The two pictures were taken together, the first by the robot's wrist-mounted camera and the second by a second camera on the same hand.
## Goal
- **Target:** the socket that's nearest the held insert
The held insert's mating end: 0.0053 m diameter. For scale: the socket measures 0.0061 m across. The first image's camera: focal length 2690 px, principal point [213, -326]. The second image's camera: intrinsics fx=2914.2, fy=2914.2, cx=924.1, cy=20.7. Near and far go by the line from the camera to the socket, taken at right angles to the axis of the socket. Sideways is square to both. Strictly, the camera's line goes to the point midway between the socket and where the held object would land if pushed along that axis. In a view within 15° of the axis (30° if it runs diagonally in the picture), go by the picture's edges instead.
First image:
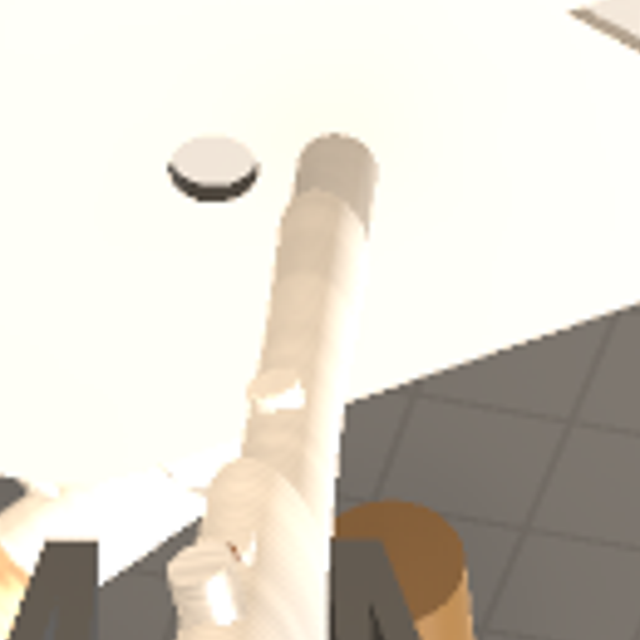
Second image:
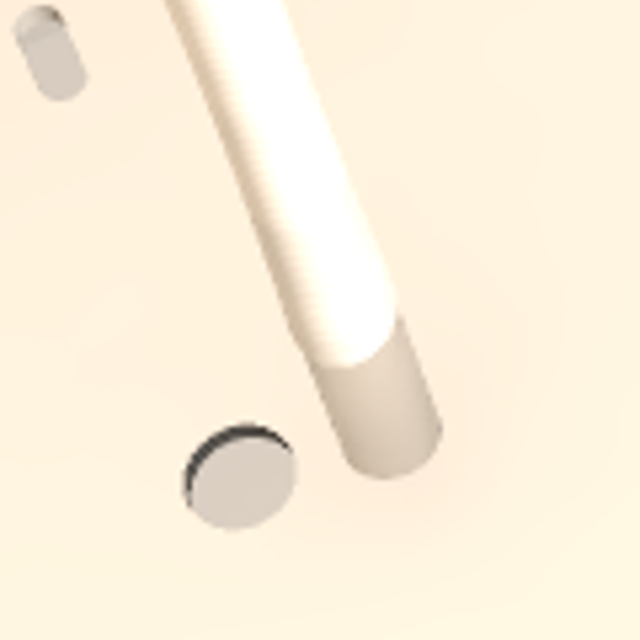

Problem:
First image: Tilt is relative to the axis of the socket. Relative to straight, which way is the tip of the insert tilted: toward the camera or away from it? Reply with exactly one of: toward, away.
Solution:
away

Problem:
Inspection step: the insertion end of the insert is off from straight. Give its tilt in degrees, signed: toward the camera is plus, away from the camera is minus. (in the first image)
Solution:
-15.0°

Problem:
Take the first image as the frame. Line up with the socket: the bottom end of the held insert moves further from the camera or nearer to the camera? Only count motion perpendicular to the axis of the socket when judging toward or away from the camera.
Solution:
Further

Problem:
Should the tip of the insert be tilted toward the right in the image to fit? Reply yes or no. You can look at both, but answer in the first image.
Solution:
no

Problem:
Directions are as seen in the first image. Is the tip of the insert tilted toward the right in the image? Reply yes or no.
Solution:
yes
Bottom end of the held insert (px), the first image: [337, 168]
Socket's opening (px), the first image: [213, 169]
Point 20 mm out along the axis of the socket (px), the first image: [206, 393]
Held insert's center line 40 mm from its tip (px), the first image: [279, 519]
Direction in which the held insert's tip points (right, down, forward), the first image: [0.12, -0.29, 0.95]
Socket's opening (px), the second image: [240, 476]
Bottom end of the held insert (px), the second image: [393, 441]
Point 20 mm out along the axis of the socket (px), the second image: [151, 308]
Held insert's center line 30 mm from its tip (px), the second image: [237, 33]
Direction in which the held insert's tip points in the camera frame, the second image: [0.12, 0.73, 0.68]
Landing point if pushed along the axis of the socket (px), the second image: [397, 450]
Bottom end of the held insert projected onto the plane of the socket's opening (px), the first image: [336, 156]
